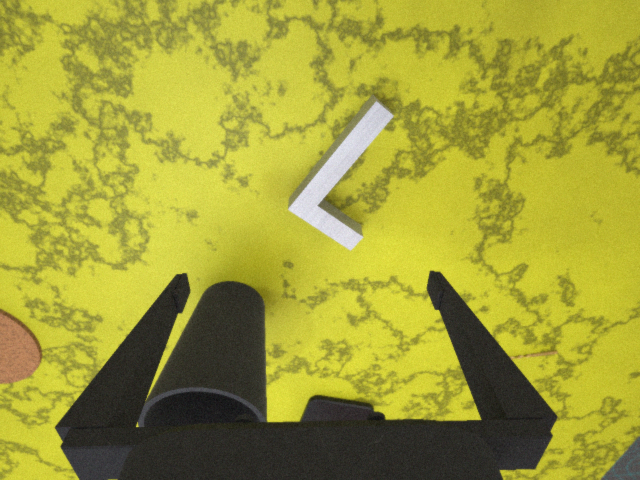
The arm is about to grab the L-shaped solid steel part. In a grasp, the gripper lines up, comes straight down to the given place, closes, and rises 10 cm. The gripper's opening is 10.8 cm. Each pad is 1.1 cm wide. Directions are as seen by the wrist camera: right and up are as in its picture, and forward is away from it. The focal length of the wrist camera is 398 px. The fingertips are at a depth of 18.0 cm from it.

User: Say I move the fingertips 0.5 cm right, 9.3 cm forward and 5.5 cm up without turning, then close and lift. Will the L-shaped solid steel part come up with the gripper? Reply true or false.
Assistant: true

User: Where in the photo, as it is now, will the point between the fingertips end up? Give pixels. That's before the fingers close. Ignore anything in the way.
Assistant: (320, 187)

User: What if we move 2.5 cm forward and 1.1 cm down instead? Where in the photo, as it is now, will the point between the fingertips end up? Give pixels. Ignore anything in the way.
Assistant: (310, 297)

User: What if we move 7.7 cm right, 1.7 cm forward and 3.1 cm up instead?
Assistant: (465, 214)
